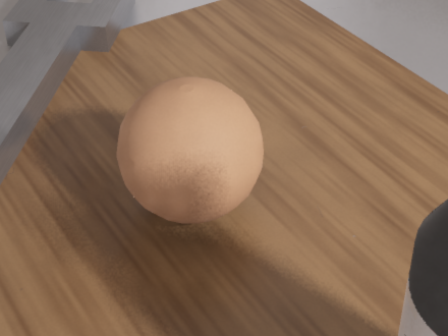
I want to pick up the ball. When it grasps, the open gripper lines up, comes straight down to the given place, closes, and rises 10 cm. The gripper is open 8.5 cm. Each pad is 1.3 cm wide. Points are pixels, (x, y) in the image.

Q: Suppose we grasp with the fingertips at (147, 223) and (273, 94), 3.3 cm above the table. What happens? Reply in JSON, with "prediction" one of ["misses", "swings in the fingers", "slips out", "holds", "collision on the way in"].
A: {"prediction": "holds"}
